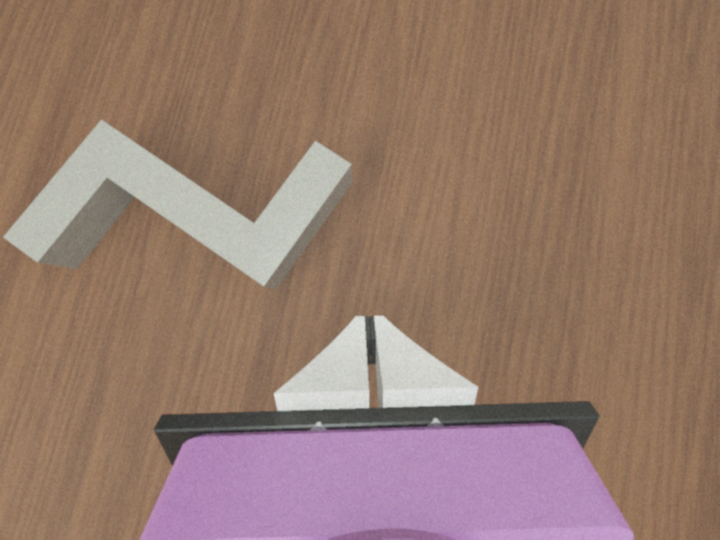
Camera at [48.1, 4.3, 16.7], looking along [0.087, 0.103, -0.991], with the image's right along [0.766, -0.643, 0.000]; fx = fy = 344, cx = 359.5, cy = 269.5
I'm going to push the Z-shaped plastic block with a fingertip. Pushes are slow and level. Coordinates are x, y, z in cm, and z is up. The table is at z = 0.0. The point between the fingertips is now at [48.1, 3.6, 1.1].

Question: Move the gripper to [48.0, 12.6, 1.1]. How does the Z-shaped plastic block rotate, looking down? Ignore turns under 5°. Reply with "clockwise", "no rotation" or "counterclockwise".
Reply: counterclockwise

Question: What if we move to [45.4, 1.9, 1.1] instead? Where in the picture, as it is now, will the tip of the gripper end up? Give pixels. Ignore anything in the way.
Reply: [348, 399]

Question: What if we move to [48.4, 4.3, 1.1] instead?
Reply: [364, 312]

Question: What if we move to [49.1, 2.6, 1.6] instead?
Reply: [403, 332]

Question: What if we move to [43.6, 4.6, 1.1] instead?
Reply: [276, 378]
